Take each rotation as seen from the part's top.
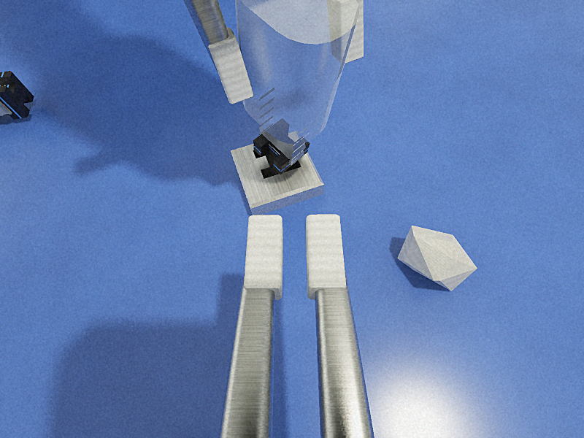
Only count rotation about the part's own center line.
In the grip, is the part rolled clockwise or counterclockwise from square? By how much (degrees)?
counterclockwise, 24°

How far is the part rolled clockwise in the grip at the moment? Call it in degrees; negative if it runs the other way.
-24
